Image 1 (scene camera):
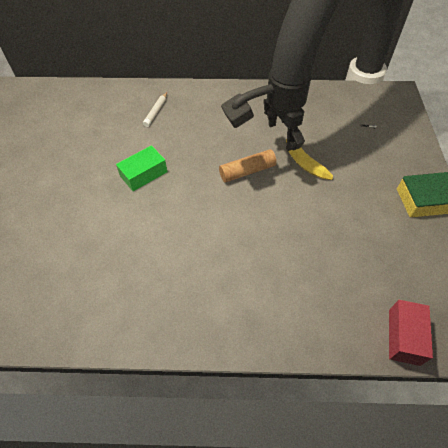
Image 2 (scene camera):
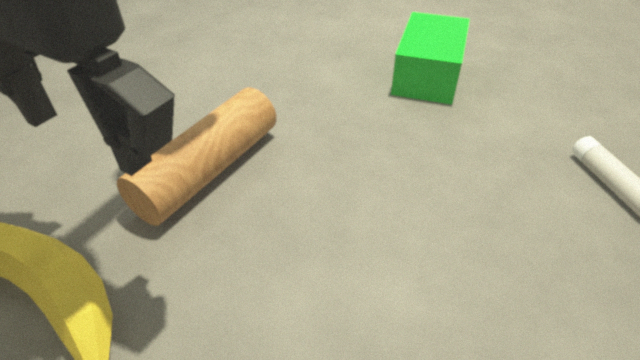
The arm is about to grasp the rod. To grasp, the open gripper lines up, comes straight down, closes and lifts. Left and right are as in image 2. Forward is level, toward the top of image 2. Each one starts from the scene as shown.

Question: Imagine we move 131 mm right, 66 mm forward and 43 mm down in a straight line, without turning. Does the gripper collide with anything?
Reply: No

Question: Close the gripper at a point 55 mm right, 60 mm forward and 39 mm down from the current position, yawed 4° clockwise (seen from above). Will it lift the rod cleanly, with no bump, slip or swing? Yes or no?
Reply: No

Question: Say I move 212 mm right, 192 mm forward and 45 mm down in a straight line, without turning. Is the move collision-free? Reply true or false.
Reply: false

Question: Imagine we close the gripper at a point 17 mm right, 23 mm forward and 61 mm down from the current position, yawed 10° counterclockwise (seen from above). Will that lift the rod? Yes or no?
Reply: Yes

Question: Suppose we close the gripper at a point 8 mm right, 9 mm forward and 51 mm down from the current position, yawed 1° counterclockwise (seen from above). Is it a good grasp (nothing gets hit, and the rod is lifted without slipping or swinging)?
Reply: Yes.

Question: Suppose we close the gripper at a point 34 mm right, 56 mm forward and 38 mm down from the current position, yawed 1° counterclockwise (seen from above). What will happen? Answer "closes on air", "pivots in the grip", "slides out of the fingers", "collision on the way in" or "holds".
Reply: slides out of the fingers

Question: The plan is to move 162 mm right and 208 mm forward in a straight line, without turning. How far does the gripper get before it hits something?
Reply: All the way

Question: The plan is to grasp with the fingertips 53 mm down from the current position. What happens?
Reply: The fingers miss it, and close on air.

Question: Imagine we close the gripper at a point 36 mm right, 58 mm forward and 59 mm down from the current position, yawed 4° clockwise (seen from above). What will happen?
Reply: It's held firmly, and lifts cleanly.

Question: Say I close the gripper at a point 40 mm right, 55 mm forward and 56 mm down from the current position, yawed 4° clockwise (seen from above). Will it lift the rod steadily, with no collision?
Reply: Yes.

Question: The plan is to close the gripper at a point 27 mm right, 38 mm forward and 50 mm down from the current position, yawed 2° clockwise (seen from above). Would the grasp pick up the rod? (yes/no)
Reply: yes

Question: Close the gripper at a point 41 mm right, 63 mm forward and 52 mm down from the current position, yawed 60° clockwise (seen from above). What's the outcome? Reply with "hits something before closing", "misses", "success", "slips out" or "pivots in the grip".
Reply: hits something before closing
